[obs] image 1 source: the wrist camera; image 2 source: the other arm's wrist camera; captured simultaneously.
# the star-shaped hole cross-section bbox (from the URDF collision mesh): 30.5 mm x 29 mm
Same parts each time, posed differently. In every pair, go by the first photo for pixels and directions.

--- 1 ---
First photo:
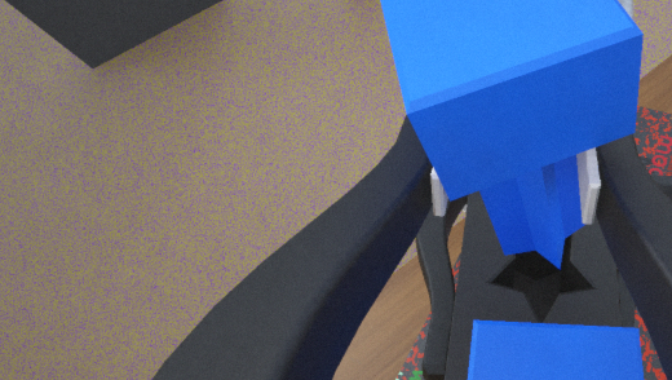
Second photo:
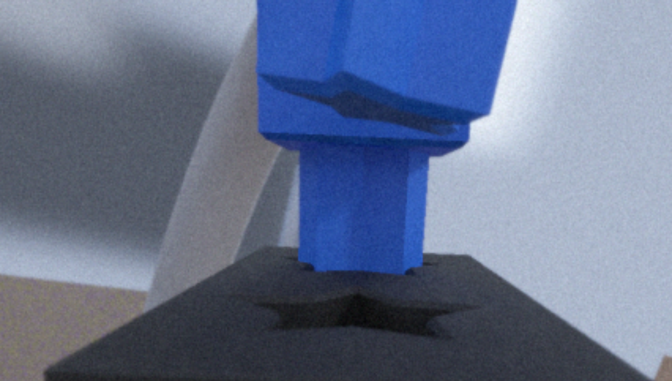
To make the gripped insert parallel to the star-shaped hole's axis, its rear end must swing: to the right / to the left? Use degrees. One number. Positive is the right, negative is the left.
9

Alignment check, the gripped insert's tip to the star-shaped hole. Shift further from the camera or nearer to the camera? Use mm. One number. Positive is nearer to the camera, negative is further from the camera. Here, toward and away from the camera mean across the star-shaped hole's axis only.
2.4
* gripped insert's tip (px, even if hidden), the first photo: (543, 227)
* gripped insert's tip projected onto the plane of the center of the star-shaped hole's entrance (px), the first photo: (538, 258)
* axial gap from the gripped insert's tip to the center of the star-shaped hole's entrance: 21.4 mm

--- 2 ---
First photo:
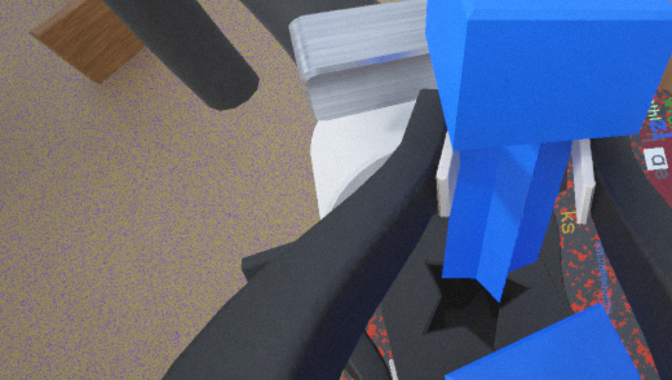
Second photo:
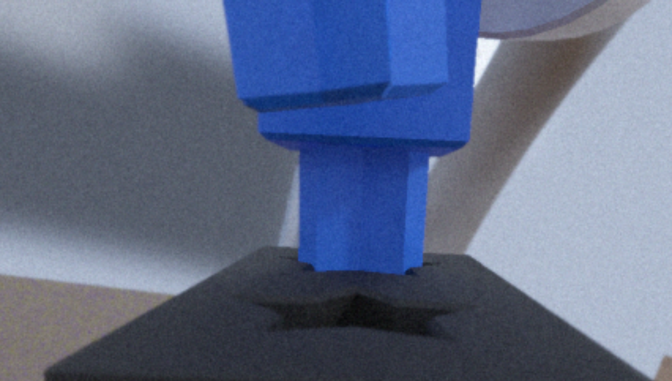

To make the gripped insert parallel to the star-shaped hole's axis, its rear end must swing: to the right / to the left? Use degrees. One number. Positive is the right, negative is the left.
-5

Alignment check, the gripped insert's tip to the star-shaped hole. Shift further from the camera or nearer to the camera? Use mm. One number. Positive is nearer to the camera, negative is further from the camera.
-0.3
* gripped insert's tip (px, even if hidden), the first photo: (486, 257)
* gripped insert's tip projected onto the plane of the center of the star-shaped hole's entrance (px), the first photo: (484, 292)
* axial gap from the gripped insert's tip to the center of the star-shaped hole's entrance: 22.5 mm

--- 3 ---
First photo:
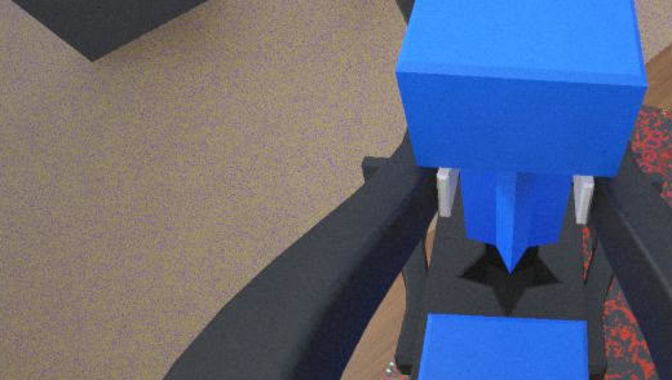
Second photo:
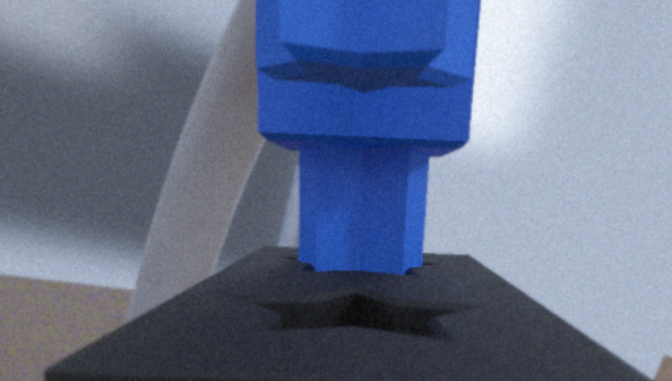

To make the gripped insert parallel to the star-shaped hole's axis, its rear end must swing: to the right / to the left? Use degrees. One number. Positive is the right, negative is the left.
0

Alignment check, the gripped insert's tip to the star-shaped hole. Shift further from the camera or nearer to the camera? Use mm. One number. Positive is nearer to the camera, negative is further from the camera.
0.0
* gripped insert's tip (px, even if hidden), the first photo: (513, 227)
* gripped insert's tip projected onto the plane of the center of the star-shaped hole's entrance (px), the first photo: (511, 261)
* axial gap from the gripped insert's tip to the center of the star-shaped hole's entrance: 25.0 mm

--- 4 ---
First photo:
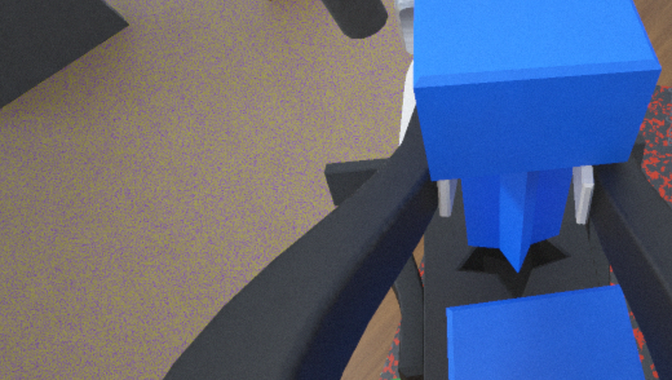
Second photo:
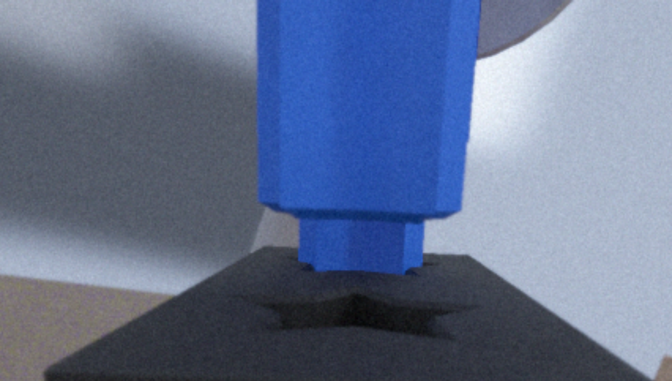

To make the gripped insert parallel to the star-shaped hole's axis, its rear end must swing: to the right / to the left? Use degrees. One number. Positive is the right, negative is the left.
0

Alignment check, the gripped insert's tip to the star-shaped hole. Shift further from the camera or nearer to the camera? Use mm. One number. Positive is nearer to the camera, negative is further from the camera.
0.3
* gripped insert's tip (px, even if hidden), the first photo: (512, 227)
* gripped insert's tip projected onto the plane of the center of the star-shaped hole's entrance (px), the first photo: (511, 243)
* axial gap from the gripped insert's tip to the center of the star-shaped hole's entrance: 10.6 mm

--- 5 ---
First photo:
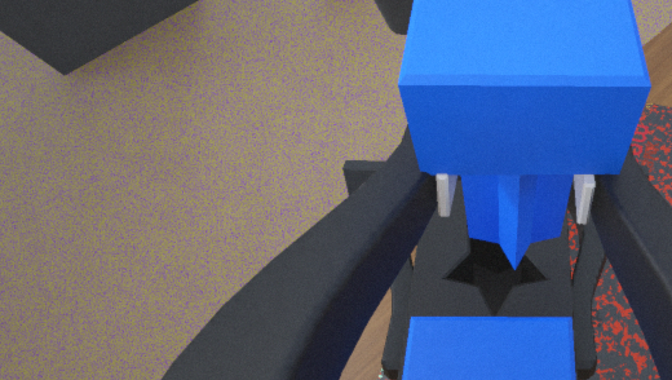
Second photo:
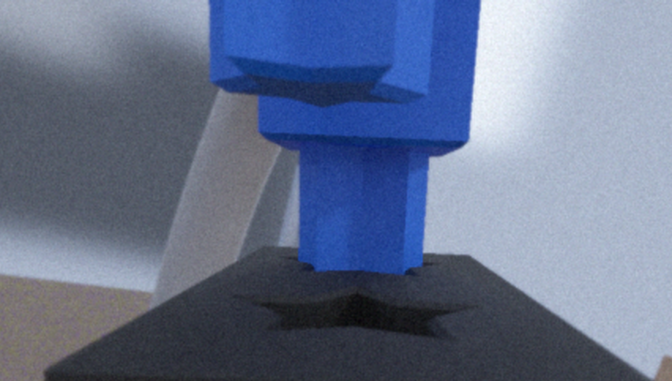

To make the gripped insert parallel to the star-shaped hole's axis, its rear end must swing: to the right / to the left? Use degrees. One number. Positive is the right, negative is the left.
1

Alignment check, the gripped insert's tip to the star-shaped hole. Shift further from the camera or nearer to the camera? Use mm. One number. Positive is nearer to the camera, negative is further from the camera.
1.3
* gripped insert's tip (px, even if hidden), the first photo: (514, 224)
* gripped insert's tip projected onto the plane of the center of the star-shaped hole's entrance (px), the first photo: (512, 256)
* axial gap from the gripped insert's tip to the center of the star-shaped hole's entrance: 23.1 mm

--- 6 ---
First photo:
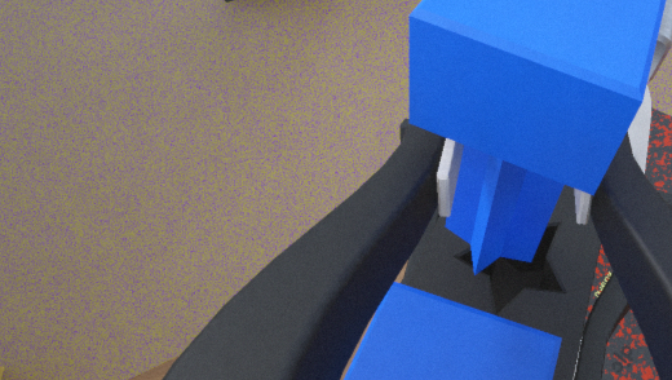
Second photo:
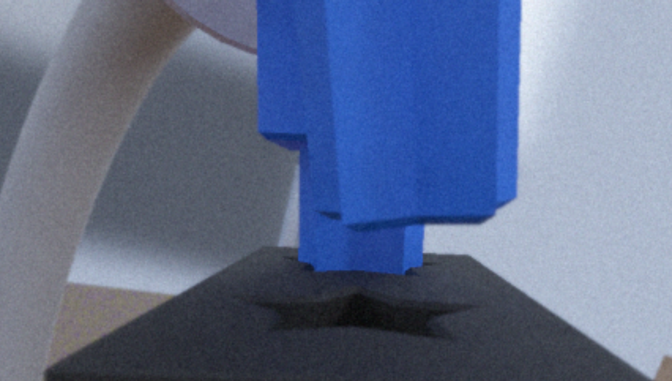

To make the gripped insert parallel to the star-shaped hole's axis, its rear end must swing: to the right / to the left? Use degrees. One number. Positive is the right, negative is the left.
-7

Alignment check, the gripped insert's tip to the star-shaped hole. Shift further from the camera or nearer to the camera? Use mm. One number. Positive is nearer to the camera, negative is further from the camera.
1.8
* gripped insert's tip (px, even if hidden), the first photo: (492, 233)
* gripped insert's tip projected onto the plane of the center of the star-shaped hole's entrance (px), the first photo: (492, 249)
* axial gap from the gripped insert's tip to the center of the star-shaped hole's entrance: 10.8 mm
